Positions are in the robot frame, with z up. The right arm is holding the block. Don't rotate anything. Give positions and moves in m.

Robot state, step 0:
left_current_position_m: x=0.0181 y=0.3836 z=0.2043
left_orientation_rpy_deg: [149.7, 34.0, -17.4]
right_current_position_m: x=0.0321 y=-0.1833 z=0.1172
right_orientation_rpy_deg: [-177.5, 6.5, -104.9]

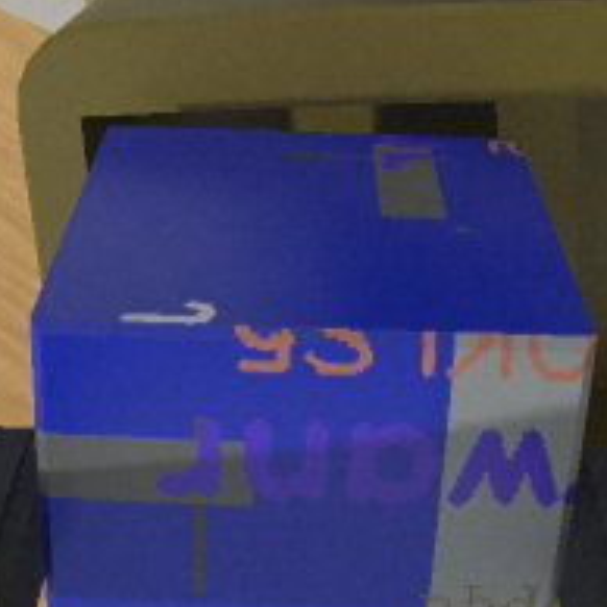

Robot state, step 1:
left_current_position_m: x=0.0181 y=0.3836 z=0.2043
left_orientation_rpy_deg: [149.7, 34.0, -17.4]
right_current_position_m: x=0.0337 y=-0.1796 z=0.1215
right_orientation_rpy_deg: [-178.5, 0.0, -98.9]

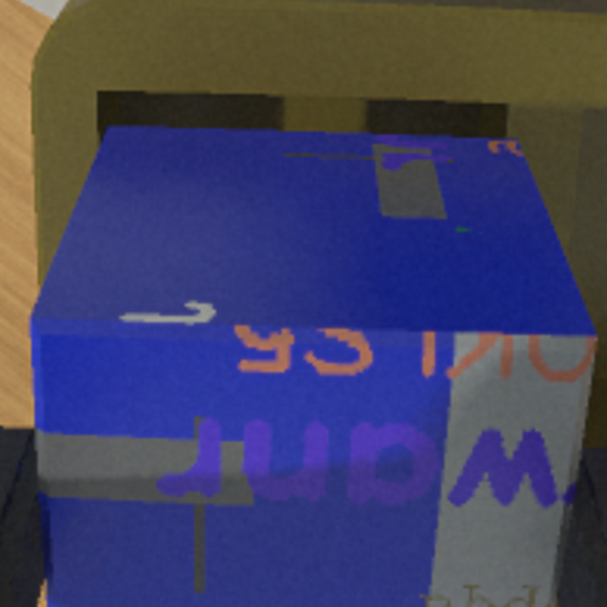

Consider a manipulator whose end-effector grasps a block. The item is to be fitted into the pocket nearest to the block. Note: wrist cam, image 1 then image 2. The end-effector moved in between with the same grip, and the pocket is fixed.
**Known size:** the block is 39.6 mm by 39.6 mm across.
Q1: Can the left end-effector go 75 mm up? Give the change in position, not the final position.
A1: x=0.0000 y=0.0000 z=0.0750

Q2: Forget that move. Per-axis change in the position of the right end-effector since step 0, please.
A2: x=0.0016 y=0.0037 z=0.0043
